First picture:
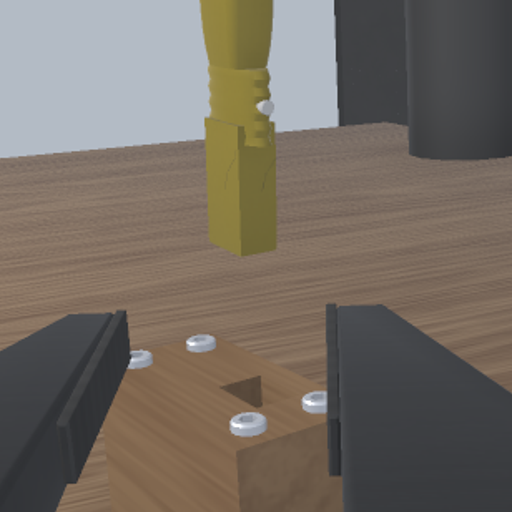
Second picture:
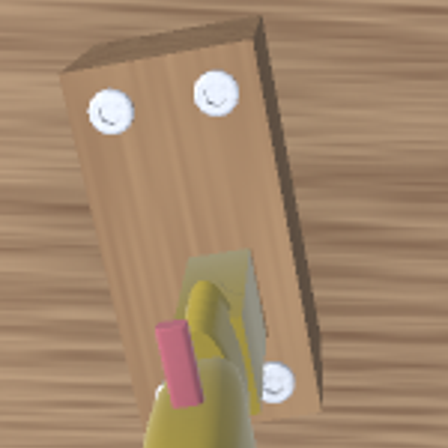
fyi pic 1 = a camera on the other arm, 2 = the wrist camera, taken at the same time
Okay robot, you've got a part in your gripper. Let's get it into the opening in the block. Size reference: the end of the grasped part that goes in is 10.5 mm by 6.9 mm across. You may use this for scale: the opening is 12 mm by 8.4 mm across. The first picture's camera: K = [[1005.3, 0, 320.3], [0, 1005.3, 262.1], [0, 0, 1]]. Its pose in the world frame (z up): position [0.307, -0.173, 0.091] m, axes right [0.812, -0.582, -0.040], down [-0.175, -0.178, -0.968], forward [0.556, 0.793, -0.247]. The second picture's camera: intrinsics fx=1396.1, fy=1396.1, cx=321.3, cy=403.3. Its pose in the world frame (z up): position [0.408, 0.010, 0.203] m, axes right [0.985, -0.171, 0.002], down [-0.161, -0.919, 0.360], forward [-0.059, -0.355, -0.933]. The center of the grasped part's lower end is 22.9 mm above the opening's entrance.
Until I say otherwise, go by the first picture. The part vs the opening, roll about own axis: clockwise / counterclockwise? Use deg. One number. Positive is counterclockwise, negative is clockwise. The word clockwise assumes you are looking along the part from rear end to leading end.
-1

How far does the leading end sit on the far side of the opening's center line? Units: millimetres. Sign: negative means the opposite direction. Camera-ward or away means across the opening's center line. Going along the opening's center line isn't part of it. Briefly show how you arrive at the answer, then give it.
The first picture: leading end at (242, 246), opening at (258, 391)
The second picture: leading end at (228, 295), opening at (228, 298)
Let g be the gap along the axis, d the offset away from the first picture's camera, and s the offset to the right in the first picture
s ≈ -1.2 mm
In the first picture it looks 24.0 mm out along the axis: 0.93 g + 0.36 d = 24.0
In the second picture it looks -0.4 mm out along the axis: 0.3 g - 0.95 d + 0.14 s = -0.4
Solving: g = 22.9 mm, d = 7.5 mm
Final answer: 7.5

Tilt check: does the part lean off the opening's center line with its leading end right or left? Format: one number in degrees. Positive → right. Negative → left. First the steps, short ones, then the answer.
Leading end at (242, 246)
30 mm back along its center line: (237, 63)
If it were straight, that would be at (231, 63)
The difference has a component of 6.1 px right
At about 6.34 px/mm, that's 6.1 / 6.34 = 1.0 mm
Its rear end leans asin(1.0 / 30) = 2° that way, so its leading end points left
Final answer: -2

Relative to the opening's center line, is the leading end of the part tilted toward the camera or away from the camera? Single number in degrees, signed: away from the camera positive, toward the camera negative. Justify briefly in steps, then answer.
If it were straight, the part would be seen about 77° from end-on
It's seen about 73° from end-on
Its rear end leans 77 - 73 = 4° toward the camera, so its leading end points away from the camera
Final answer: 4

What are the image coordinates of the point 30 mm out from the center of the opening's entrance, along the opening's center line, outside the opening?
(248, 212)

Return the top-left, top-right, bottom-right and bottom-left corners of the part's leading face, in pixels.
(210, 242), (244, 236), (275, 250), (241, 257)

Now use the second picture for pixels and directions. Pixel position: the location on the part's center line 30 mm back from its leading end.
(211, 409)

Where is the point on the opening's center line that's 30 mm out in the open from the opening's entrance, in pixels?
(212, 378)

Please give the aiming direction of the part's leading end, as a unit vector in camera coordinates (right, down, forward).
[-0.01, -0.42, 0.91]

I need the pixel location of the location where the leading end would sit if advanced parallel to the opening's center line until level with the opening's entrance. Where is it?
(238, 243)

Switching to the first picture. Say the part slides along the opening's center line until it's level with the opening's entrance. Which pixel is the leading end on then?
(250, 375)
